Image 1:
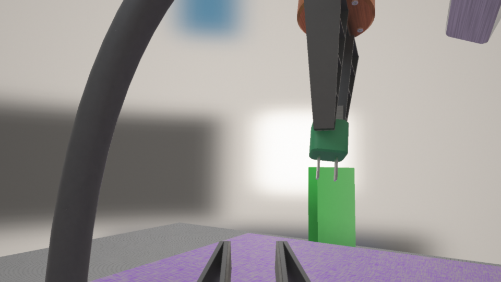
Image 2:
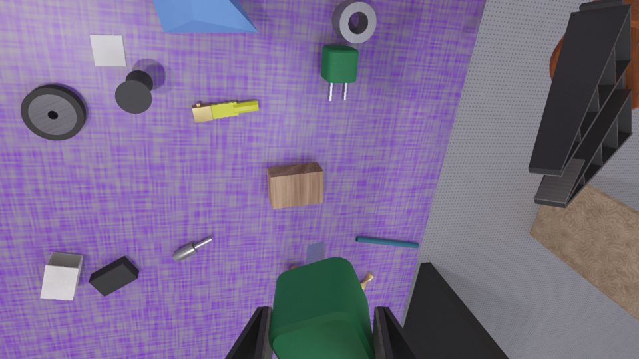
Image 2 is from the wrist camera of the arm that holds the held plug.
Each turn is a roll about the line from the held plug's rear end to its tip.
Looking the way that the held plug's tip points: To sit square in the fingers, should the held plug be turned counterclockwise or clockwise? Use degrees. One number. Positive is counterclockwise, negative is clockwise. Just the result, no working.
-21
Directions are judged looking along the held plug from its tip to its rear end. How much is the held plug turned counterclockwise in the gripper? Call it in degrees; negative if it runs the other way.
-21
